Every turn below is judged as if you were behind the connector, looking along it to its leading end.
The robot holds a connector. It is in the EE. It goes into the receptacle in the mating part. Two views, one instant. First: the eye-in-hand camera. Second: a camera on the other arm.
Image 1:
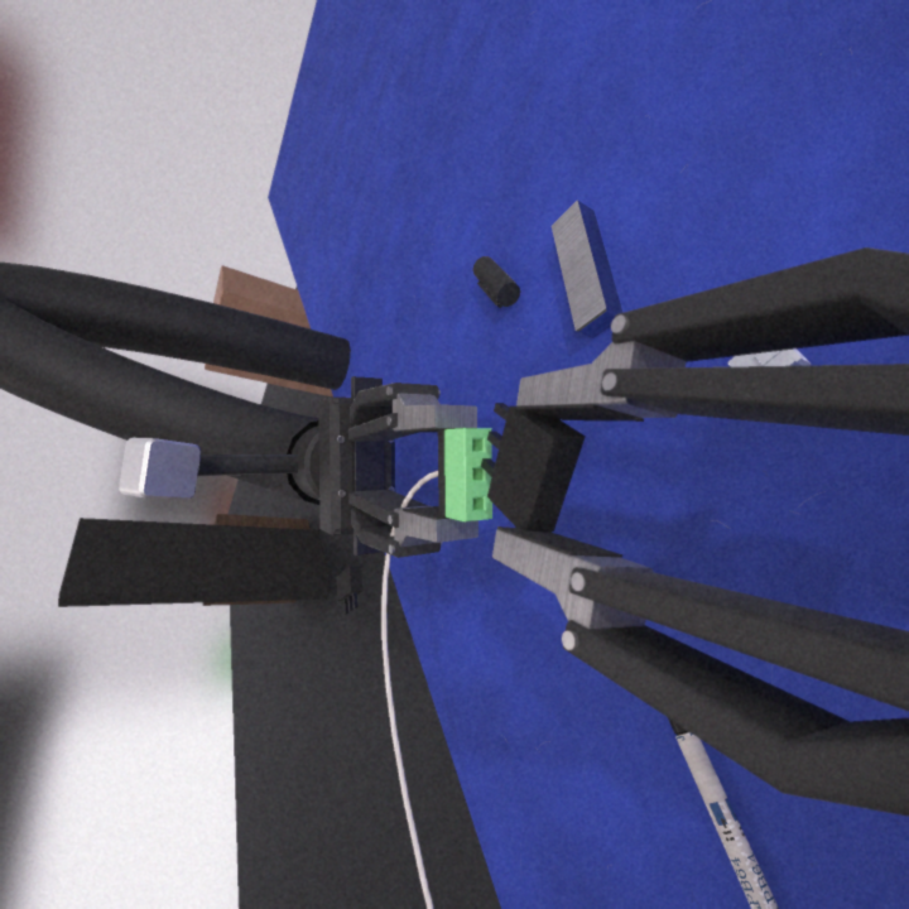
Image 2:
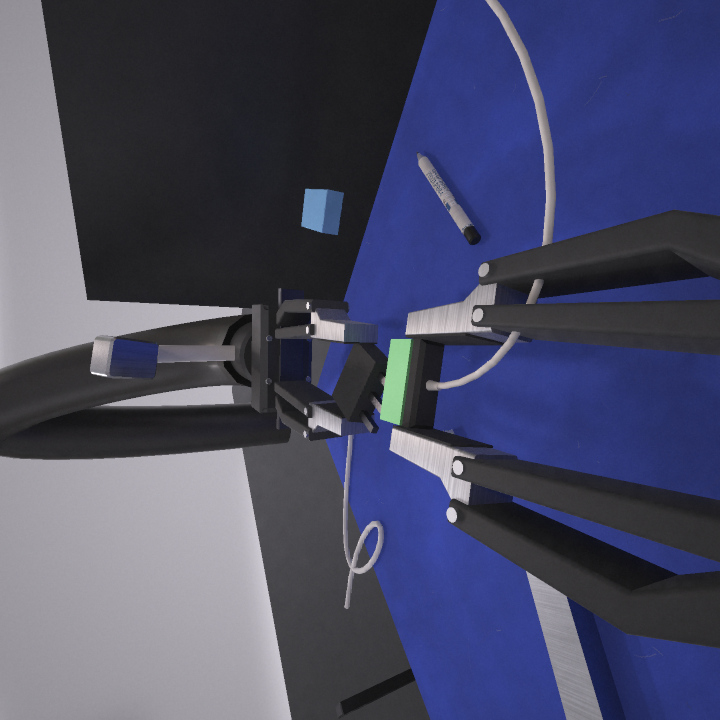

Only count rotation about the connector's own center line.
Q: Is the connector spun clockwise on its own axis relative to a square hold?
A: No
